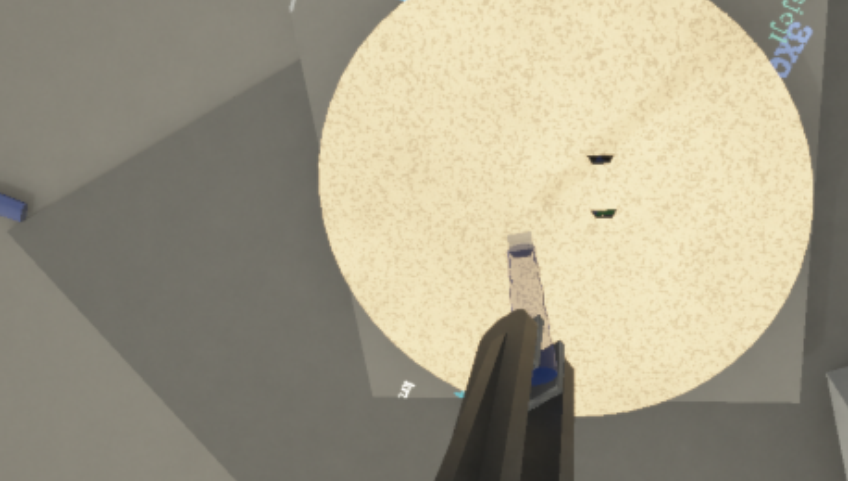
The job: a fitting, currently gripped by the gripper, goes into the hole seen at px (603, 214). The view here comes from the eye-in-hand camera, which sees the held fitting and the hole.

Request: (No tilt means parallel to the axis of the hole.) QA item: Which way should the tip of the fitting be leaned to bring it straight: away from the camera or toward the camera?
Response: The tip should be leaned 10° toward the camera.
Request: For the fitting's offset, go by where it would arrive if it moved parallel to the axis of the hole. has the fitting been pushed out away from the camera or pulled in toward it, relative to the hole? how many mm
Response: pushed out away from the camera, 8.4 mm
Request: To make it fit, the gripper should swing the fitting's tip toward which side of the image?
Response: Right
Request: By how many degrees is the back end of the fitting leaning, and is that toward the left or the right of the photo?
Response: 9°, toward the right.
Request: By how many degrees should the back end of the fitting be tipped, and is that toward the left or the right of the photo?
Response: 9°, toward the left.
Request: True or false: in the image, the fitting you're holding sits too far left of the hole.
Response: True
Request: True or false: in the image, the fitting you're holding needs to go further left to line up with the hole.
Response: False
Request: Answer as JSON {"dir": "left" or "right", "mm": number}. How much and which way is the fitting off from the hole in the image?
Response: {"dir": "left", "mm": 21.0}
